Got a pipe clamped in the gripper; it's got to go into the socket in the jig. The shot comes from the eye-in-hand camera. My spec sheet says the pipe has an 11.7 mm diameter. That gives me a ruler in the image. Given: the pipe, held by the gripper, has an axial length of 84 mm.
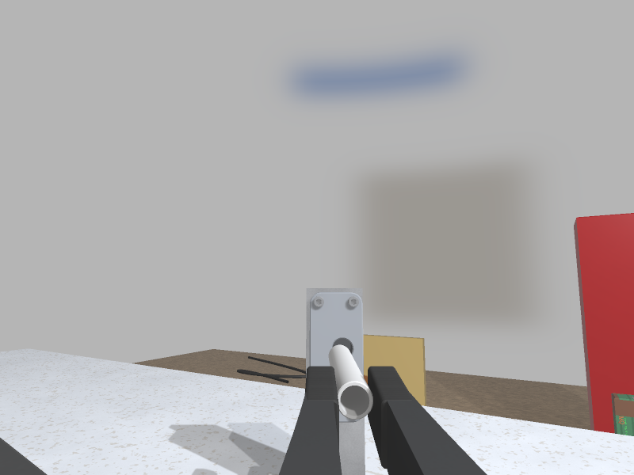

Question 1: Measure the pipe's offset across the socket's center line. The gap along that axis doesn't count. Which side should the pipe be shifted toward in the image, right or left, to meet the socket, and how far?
Right, 3 mm
